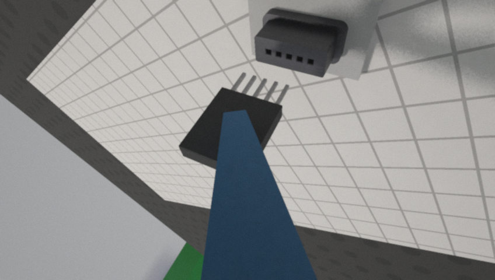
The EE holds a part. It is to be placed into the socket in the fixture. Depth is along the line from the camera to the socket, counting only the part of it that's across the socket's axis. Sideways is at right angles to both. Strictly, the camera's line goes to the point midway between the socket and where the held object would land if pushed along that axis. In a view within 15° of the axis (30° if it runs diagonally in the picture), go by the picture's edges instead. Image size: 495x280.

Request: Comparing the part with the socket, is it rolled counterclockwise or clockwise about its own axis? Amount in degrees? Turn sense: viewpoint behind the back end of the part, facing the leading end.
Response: 1 degree clockwise
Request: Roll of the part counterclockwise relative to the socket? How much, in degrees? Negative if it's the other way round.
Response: -1
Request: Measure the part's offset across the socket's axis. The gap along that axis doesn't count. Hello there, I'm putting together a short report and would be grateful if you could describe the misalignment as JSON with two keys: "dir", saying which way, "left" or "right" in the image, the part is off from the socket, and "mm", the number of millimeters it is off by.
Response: {"dir": "left", "mm": 1.9}
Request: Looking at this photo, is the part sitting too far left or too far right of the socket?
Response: It's sitting too far left.
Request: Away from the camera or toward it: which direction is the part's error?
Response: Away from the camera.
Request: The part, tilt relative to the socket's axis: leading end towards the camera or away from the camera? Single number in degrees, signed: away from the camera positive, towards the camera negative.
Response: -2
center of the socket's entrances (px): (288, 56)
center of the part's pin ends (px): (265, 79)
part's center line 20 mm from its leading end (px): (234, 128)
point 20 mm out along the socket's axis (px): (260, 98)
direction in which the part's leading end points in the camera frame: [0.44, -0.75, 0.49]
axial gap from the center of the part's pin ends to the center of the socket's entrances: 11.1 mm
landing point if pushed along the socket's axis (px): (280, 58)
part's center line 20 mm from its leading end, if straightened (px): (233, 126)
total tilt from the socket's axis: 2 degrees
